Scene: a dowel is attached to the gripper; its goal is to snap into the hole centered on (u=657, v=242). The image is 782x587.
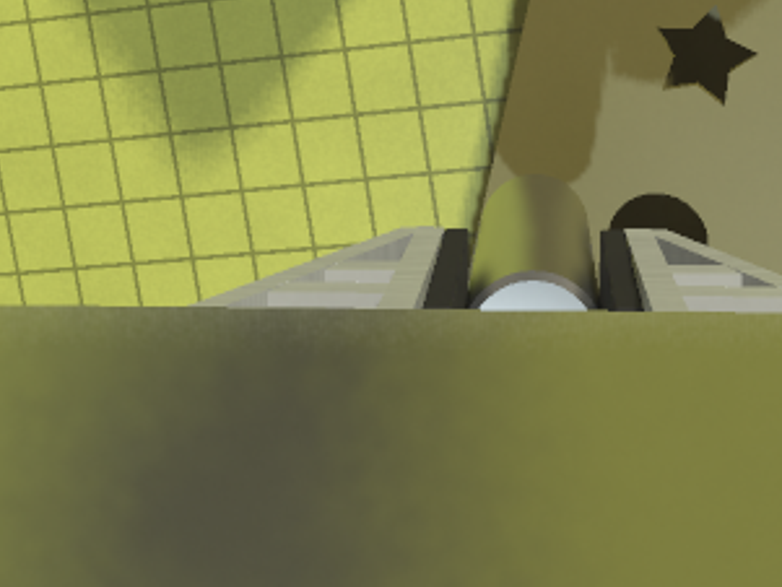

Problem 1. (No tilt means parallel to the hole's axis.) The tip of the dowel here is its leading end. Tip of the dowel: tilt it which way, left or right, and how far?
7° to the right

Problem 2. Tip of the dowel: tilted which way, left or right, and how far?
7° to the left

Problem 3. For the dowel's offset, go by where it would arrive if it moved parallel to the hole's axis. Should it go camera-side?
No.

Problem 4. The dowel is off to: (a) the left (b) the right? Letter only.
a

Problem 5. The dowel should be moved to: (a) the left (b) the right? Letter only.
b

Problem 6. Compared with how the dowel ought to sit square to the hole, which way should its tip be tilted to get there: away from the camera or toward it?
Toward it

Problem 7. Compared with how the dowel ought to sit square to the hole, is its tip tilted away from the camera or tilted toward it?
Away from the camera
